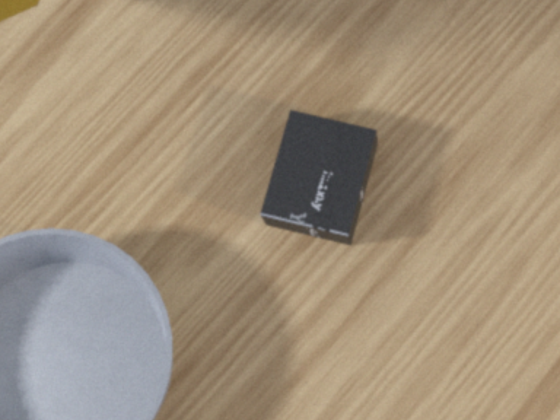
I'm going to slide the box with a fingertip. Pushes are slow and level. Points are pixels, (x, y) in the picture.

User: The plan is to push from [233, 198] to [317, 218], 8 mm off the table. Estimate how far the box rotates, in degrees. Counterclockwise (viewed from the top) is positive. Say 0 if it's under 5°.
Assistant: 39
